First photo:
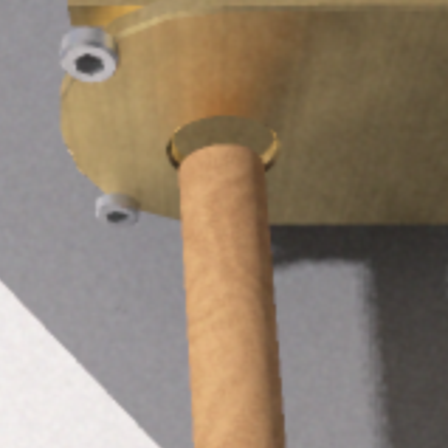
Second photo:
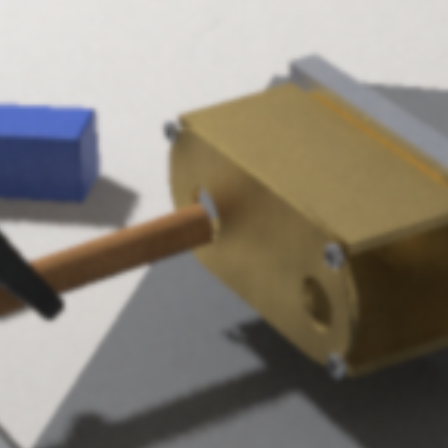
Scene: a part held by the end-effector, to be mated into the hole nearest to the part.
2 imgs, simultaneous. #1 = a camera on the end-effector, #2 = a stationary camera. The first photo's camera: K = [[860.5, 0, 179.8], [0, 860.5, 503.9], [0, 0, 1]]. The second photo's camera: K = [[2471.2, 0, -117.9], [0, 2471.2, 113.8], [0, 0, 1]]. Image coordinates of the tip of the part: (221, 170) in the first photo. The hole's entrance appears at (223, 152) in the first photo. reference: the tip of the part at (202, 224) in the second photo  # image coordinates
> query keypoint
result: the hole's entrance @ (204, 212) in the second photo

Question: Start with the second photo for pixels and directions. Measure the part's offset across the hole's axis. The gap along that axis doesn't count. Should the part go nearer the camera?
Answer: Yes
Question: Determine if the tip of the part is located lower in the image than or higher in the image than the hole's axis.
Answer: Lower
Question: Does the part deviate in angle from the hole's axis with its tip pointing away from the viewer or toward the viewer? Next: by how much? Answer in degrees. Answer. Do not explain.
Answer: Away, 3.1°
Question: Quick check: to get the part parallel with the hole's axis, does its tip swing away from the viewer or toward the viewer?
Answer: Toward
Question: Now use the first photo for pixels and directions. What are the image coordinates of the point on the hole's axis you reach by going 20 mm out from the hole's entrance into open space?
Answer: (223, 297)
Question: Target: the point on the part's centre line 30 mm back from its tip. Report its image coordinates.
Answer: (236, 387)
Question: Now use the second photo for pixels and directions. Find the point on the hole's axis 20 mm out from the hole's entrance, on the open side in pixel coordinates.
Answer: (138, 232)
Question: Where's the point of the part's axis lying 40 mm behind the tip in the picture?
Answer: (74, 268)
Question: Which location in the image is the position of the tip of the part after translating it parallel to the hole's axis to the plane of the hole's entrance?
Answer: (204, 223)
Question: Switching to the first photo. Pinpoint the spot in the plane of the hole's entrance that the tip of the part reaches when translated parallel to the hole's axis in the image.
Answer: (221, 167)
